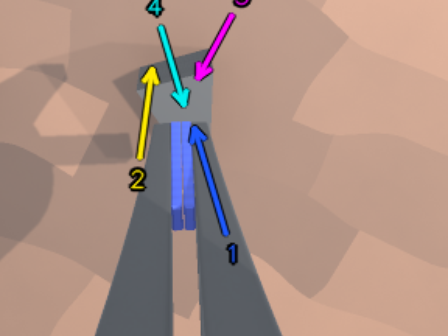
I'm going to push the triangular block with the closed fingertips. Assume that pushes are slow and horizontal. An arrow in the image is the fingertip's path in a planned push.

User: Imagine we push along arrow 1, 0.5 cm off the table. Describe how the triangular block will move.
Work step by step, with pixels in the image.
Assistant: The push goes from (226, 233) to (194, 128).
In the image, it goes mostly up.
The center of mass is at (185, 104). Projected to the push's height, it's at (185, 98).
The push's line passes through the center of mass.
Pushing up, through the center of mass, slides it with almost no turn.
Answer: It slides along with almost no turn.
